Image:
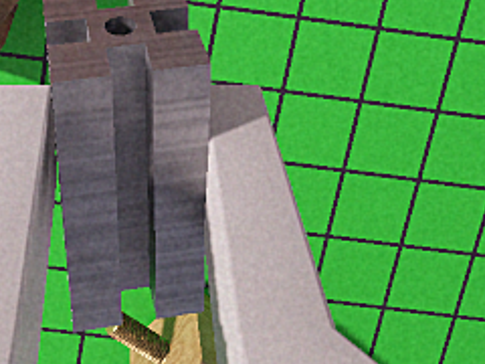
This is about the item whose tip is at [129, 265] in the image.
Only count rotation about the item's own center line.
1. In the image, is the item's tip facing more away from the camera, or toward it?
away
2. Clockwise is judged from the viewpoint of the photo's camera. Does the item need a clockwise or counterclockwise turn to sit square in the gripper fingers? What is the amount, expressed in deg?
9 deg clockwise
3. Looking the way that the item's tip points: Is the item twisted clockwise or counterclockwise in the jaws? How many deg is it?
9 deg counterclockwise
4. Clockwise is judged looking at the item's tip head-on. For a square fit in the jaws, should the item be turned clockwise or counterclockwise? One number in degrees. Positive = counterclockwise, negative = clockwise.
9
